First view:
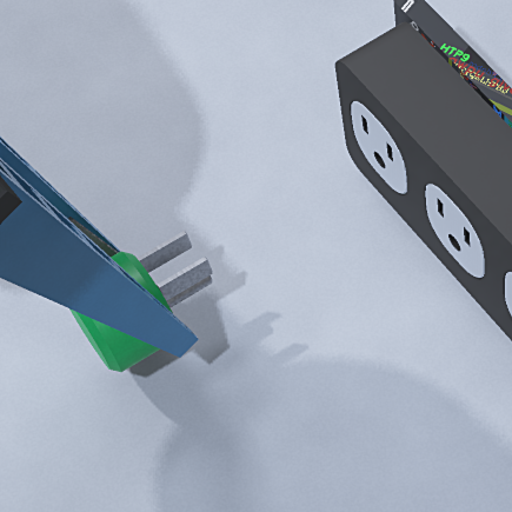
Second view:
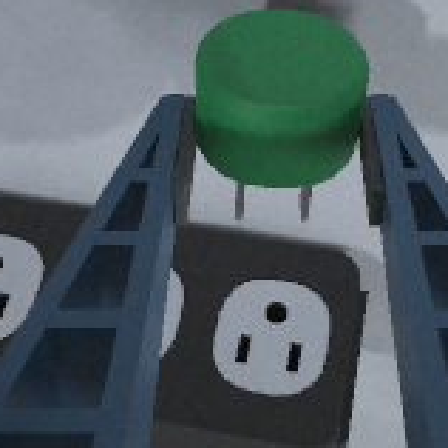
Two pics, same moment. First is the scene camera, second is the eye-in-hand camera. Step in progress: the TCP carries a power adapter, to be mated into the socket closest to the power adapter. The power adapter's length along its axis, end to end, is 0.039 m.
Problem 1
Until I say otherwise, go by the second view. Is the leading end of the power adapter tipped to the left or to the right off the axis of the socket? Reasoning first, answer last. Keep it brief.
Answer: Leading end at (271, 186)
30 mm back along its center line: (280, 88)
If it were straight, that would be at (272, 90)
The difference has a component of 7.3 px to the right
At about 5.63 px/mm, that's 7.3 / 5.63 = 1.3 mm
Its back end leans asin(1.3 / 30) = 2° that way, so its leading end points to the left
=> left

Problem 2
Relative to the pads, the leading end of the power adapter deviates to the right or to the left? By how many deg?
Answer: left, 3°

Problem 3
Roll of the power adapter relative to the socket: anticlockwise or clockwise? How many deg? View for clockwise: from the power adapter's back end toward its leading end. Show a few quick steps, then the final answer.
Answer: Across its leading end, its midline runs from (236, 185) to (306, 187)
Matched to the socket, that would run from (236, 180) to (306, 192)
So it's rolled about 10° anticlockwise
=> anticlockwise, 10°

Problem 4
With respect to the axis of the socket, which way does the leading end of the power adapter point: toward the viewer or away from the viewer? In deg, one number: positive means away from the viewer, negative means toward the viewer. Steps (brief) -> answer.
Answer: Leading end at (271, 186)
30 mm back along its center line: (280, 88)
If it were straight, that would be at (272, 90)
The difference has a component of 2.3 px away from the viewer
At about 4.37 px/mm, that's 2.3 / 4.37 = 0.5 mm
Its back end leans asin(0.5 / 30) = 1° that way, so its leading end points toward the viewer
=> -1
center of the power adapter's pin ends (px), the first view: (203, 262)
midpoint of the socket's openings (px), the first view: (378, 148)
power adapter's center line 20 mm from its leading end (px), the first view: (143, 298)
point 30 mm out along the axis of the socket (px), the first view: (295, 199)
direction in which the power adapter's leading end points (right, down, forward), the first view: [0.81, -0.51, 0.28]
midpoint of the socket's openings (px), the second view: (272, 334)
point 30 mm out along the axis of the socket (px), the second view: (273, 274)
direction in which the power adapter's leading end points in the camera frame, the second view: [-0.06, 0.63, 0.77]
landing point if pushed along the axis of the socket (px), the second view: (269, 327)
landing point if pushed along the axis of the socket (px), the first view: (380, 153)

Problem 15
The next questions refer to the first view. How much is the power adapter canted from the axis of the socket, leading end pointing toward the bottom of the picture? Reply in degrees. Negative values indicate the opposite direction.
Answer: 1
